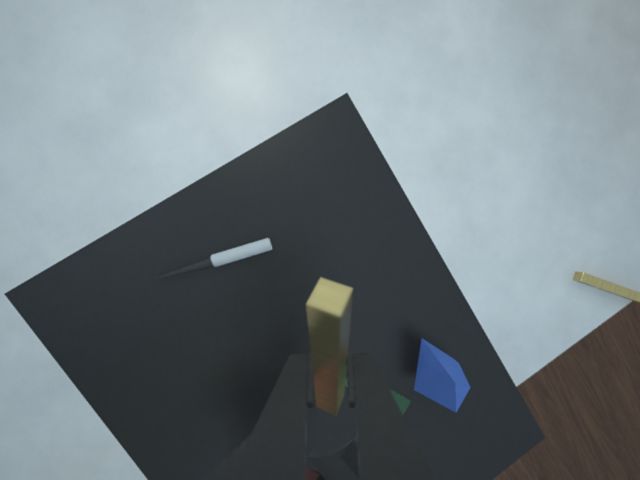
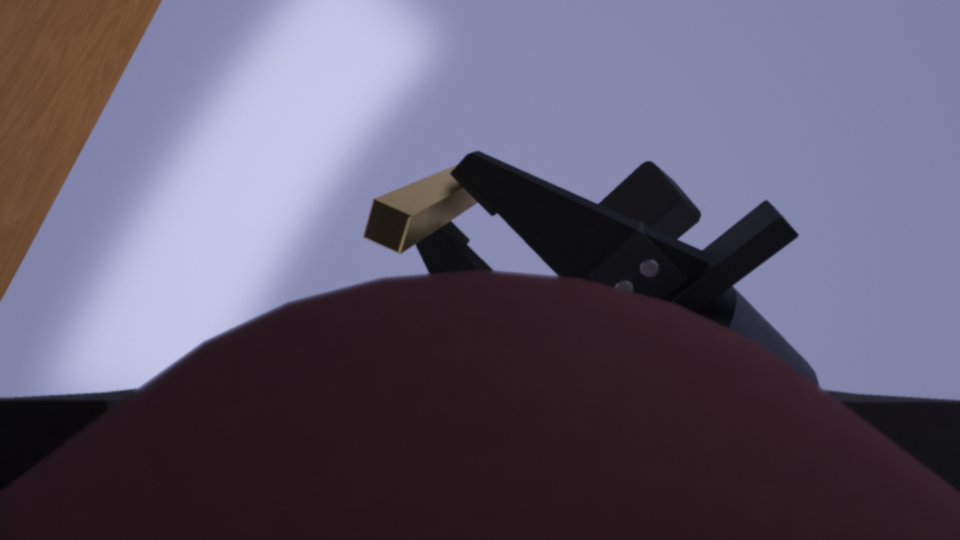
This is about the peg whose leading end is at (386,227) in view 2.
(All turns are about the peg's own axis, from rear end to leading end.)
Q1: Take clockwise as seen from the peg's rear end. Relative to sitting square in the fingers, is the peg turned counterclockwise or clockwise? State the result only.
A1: Clockwise
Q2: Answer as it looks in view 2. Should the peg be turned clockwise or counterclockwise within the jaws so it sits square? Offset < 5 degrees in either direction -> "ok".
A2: Clockwise
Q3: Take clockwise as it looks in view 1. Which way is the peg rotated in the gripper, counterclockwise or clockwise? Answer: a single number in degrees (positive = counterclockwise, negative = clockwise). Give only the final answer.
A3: -23
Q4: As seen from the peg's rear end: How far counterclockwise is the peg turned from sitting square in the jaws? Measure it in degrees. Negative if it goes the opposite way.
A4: -23
